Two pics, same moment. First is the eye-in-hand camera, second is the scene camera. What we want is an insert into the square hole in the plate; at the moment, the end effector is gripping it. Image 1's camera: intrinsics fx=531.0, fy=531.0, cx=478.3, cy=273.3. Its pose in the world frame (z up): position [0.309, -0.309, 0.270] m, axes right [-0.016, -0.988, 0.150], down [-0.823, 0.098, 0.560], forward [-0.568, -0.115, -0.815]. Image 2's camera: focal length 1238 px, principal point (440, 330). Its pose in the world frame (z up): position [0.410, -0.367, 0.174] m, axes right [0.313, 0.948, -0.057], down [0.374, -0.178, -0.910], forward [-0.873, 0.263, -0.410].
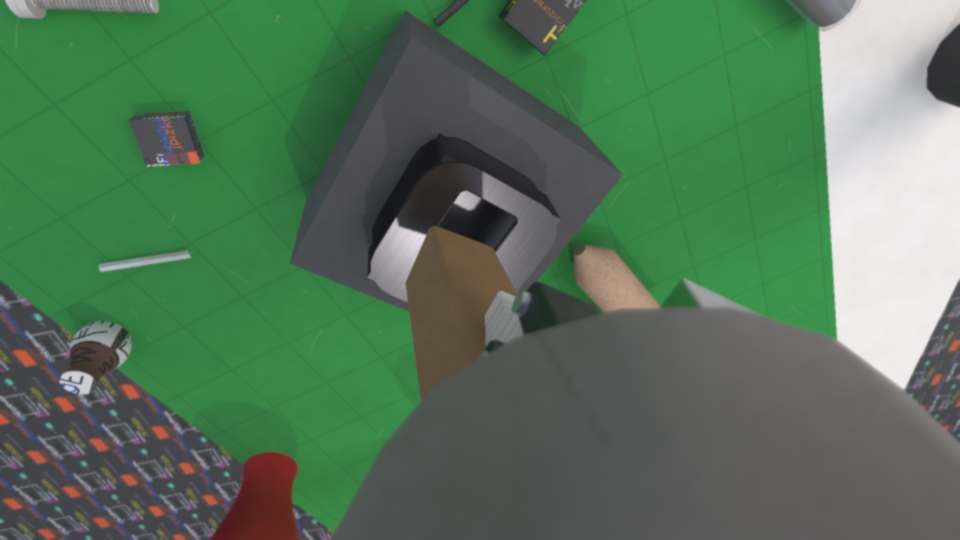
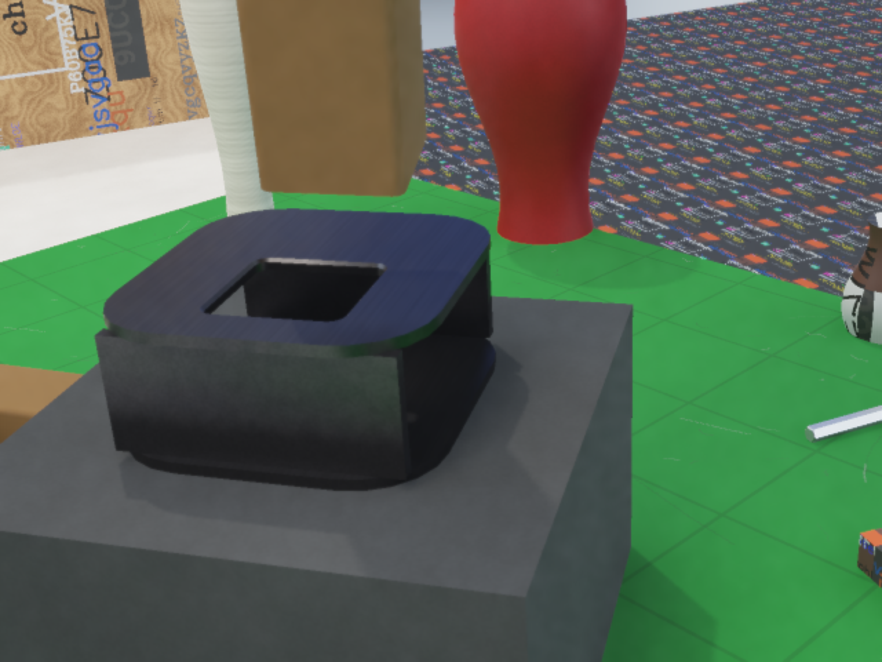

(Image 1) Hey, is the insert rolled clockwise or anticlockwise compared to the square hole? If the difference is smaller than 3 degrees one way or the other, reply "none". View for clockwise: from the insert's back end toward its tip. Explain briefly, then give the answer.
Across its tip, its midline runs from (417, 256) to (481, 278)
Matched to the square hole, that would run from (418, 252) to (479, 282)
So it's rolled about 7° anticlockwise
=> anticlockwise

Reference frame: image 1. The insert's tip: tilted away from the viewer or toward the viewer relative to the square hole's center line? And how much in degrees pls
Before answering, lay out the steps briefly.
If it were straight, the insert would be seen about 34° from end-on
It's seen about 25° from end-on
Its back end leans 34 - 25 = 9° toward the viewer, so its tip points away from the viewer
=> 9 degrees away

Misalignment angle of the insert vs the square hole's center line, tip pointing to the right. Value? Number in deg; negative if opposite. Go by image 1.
-3
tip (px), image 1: (449, 267)
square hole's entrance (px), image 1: (473, 230)
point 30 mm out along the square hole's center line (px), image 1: (486, 273)
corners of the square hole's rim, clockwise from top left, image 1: (463, 189), (519, 219), (482, 268), (428, 242)
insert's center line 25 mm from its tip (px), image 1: (460, 299)
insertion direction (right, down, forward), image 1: [-0.15, -0.56, 0.81]
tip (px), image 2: (346, 161)
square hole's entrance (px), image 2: (296, 287)
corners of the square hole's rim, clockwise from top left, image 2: (198, 311), (259, 258), (387, 264), (338, 321)
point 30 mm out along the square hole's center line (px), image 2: (277, 123)
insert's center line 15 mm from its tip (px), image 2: (339, 80)
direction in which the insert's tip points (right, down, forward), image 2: [0.04, 0.83, 0.55]
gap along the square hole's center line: 21.2 mm
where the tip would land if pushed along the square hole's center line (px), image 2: (356, 273)
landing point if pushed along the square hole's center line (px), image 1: (444, 237)

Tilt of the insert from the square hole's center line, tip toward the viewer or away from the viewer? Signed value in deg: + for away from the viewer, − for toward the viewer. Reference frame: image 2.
9

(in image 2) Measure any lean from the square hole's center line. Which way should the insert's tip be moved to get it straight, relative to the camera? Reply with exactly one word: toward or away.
toward
